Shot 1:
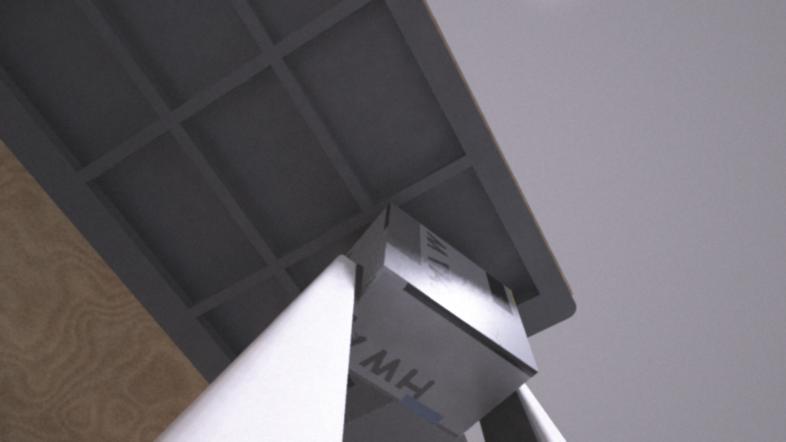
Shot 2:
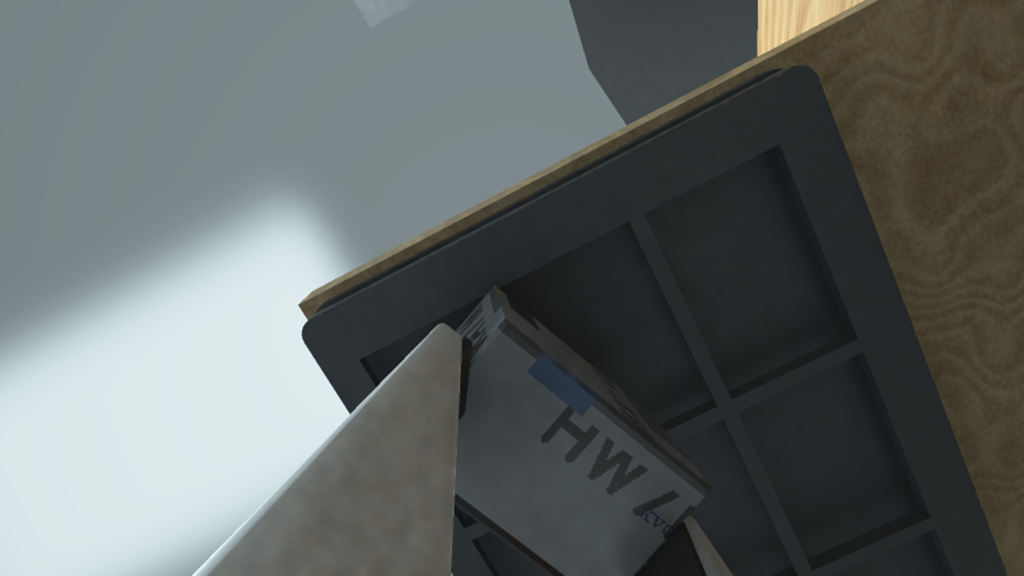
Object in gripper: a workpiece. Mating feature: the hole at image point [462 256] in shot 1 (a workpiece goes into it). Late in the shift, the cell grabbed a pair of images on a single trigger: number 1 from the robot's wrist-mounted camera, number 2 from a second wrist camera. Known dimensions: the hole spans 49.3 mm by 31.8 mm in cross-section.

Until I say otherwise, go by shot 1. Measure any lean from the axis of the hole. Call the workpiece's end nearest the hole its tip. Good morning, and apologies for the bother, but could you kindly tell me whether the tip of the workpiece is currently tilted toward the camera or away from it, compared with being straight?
Toward
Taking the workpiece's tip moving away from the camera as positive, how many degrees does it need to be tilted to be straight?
5°
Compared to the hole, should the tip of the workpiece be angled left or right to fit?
Left.
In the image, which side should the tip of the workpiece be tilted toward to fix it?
Left
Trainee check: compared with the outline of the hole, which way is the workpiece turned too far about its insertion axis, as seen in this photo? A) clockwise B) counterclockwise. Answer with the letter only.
B
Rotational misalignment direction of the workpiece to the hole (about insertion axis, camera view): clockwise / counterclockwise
counterclockwise
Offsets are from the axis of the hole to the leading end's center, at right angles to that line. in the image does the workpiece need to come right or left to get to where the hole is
right
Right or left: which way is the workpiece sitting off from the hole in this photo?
left
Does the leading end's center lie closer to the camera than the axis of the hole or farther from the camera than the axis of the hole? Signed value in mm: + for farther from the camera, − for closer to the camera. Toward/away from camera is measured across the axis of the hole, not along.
+2.7
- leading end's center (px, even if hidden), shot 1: (421, 279)
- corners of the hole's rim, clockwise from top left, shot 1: (379, 216), (472, 165), (540, 294), (454, 336)
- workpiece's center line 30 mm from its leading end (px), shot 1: (423, 341)
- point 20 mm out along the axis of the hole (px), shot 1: (472, 285)
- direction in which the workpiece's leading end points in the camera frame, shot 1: [0.03, -0.42, 0.90]
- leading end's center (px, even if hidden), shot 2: (532, 402)
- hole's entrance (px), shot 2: (473, 417)
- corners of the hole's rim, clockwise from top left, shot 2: (359, 359), (484, 295), (581, 472), (464, 528)
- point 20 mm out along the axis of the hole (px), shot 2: (471, 461)
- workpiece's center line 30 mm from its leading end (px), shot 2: (549, 455)
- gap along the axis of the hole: 3.9 mm
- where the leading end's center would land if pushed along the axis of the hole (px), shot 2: (531, 395)
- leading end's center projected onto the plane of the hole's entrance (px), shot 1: (420, 273)
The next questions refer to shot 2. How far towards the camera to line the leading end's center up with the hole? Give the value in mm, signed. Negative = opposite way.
-4.9
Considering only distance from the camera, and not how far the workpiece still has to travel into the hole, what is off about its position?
It is too close to the camera
